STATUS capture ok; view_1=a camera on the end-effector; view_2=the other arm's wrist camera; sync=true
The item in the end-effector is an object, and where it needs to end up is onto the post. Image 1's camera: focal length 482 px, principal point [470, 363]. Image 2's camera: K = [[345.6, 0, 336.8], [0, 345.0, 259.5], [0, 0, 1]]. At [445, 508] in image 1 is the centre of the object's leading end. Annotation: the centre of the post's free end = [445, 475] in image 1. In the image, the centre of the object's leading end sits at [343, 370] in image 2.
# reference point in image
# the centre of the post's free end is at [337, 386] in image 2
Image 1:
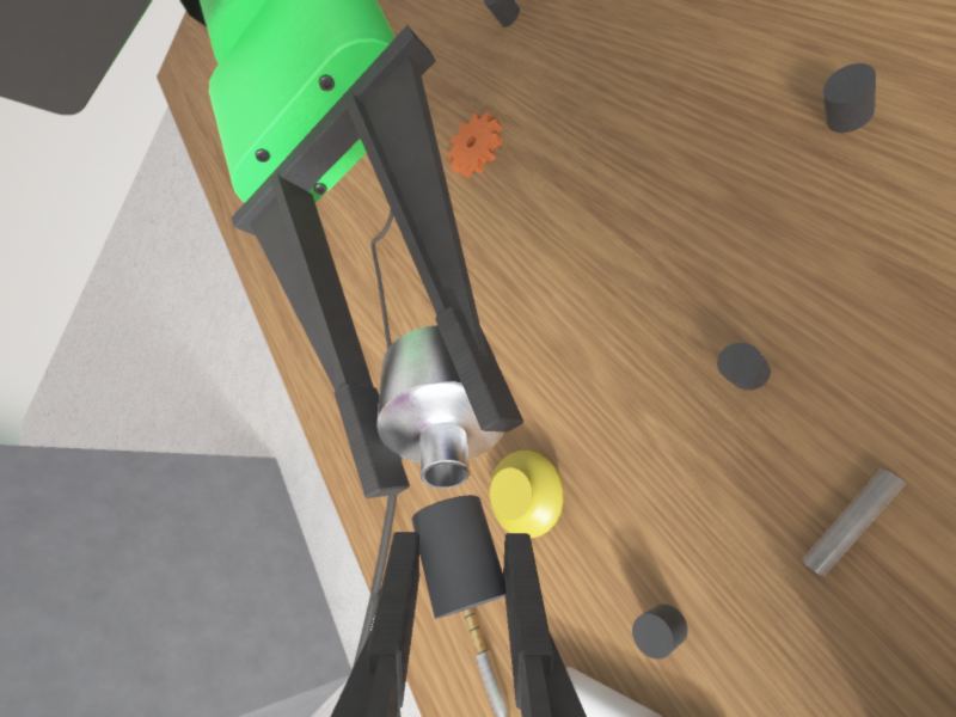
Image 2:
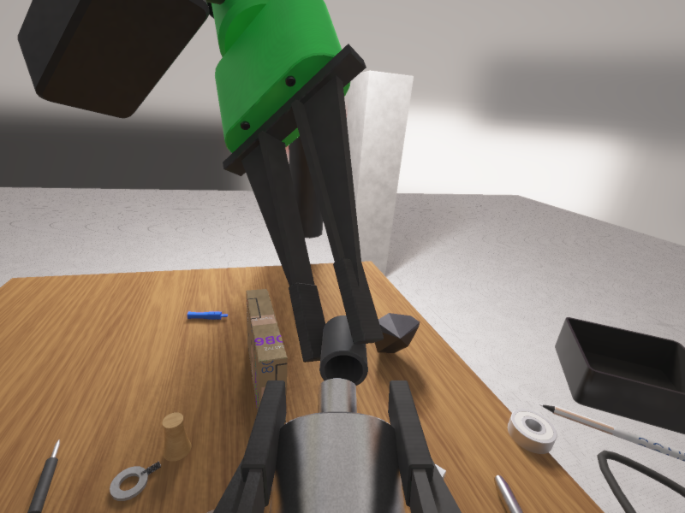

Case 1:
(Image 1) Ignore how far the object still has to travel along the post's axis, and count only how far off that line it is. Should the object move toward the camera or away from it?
toward
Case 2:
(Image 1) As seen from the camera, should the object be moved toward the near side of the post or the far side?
near
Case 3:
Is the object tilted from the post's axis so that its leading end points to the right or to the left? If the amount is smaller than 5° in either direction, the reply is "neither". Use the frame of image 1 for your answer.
Left
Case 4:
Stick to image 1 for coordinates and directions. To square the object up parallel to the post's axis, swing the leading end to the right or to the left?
Right
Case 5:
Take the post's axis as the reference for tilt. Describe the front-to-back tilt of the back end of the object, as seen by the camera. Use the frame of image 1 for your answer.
Leaning away from the camera
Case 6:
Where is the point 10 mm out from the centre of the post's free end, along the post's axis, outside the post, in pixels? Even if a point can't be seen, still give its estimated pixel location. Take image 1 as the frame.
[447, 511]
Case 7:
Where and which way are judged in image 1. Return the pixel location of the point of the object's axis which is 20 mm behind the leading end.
[469, 593]
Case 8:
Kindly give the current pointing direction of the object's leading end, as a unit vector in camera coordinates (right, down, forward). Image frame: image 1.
[-0.29, -0.84, 0.47]
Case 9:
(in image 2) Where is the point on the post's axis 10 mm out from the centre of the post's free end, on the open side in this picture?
[337, 360]
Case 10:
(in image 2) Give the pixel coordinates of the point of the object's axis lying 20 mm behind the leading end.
[343, 336]
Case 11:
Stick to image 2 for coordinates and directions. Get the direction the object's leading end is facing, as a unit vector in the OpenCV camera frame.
[-0.02, 0.40, -0.92]
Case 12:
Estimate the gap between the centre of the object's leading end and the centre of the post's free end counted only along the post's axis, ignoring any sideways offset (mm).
7 mm
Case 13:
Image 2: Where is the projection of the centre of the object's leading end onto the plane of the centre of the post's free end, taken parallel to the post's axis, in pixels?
[344, 389]
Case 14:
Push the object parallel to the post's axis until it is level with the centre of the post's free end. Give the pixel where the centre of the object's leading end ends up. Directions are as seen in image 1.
[444, 483]
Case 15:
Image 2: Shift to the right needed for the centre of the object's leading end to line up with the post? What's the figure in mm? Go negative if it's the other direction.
-2
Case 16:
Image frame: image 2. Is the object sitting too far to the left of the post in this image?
No
